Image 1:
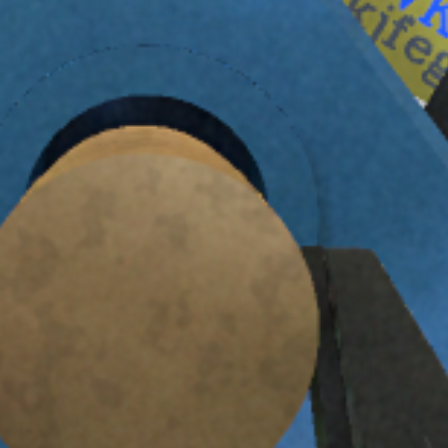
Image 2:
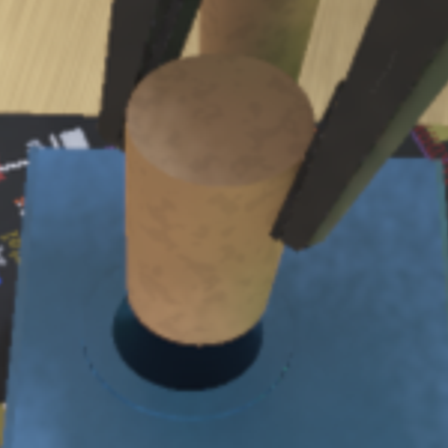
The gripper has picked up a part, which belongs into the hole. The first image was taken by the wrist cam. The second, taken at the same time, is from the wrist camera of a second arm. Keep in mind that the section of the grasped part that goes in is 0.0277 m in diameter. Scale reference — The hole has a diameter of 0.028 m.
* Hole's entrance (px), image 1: (145, 219)
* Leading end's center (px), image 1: (141, 244)
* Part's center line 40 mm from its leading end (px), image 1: (142, 330)
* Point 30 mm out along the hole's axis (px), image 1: (144, 267)
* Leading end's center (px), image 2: (197, 289)
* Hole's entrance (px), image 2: (187, 330)
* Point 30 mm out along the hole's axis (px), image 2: (202, 218)
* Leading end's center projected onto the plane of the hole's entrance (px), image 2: (192, 328)
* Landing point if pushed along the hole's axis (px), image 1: (142, 227)
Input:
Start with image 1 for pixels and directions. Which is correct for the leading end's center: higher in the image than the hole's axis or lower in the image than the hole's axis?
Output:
Lower
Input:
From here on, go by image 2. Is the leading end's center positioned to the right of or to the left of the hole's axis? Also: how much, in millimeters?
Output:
Right, 0.8 mm
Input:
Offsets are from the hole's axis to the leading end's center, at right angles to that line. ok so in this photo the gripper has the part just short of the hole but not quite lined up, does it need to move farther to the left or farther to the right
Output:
farther to the left
